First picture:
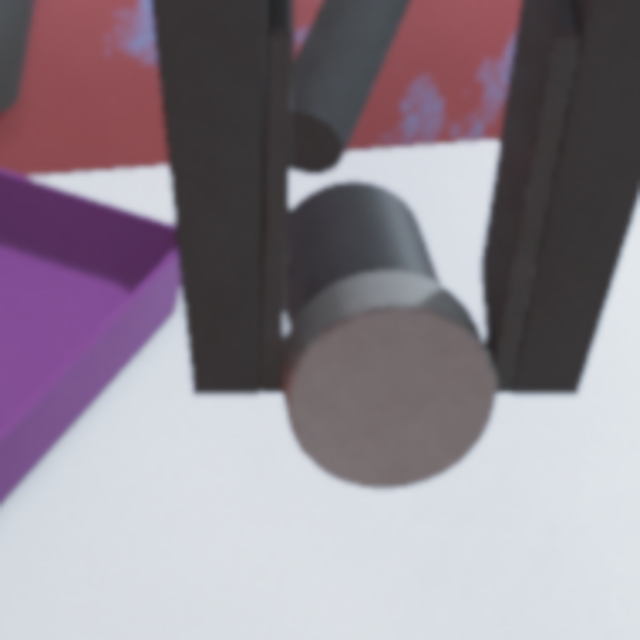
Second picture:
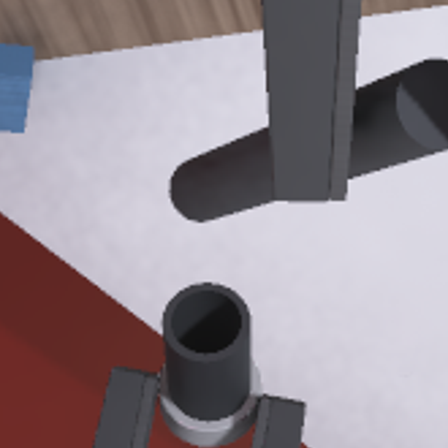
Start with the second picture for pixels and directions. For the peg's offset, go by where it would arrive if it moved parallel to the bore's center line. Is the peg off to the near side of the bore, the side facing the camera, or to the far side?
far
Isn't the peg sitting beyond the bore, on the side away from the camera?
Yes
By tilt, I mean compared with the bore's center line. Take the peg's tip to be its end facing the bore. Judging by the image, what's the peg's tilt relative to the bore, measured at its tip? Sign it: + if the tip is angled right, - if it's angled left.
-17°
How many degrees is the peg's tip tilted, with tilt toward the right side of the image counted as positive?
-17°
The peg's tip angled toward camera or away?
away
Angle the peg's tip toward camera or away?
toward
